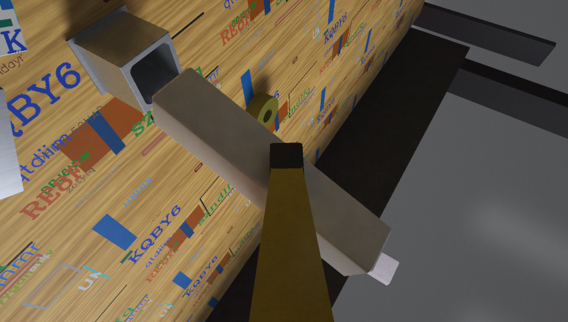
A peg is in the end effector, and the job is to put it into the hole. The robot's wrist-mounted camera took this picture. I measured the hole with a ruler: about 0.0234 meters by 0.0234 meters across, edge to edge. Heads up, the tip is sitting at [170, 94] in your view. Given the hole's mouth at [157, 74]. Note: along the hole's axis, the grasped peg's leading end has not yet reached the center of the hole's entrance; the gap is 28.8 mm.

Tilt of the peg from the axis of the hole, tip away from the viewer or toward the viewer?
Toward
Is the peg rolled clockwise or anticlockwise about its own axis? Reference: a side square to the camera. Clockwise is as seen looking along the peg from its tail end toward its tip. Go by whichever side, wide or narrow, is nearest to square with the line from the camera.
Clockwise
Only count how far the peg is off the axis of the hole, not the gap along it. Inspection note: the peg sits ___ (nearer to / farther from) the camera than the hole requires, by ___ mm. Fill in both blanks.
Nearer to, 19.8 mm
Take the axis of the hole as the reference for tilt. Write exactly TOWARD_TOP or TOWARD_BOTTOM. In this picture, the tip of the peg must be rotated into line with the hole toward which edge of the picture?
TOWARD_BOTTOM
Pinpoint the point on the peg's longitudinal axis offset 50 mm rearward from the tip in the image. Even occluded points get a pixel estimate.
[271, 175]
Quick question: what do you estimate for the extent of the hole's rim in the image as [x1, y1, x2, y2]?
[127, 39, 181, 107]
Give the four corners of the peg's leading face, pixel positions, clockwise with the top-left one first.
[152, 96], [187, 67], [185, 93], [154, 120]
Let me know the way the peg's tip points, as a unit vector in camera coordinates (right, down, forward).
[-0.78, -0.63, -0.01]
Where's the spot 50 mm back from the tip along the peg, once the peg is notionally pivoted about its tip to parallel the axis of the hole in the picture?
[277, 152]
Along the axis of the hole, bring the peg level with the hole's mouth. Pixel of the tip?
[120, 67]
